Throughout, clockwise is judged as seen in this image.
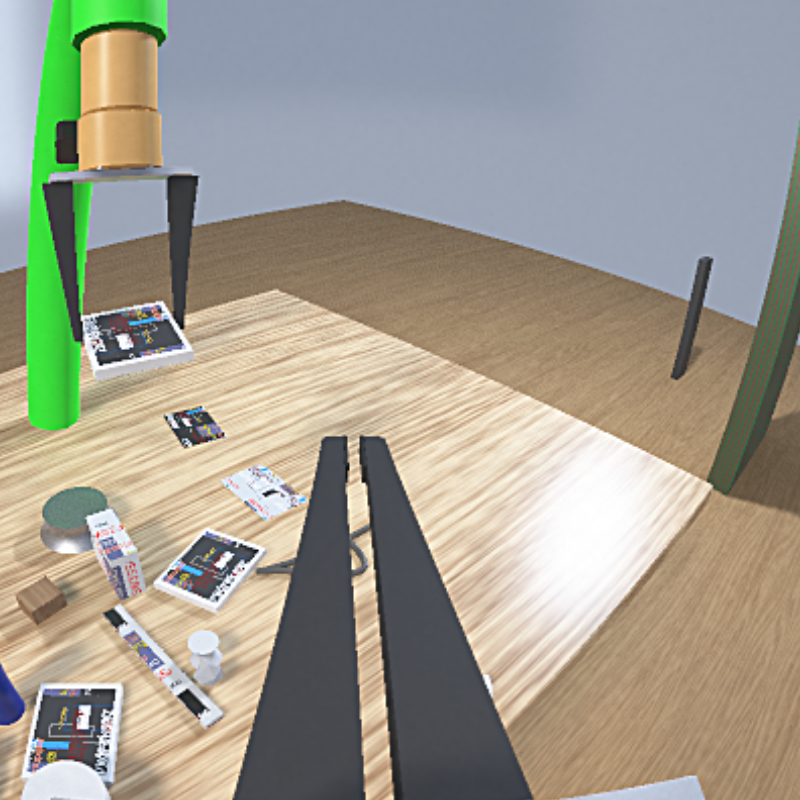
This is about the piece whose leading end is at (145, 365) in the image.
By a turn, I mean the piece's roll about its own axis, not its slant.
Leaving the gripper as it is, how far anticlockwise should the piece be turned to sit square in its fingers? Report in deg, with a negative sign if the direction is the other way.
-5.1
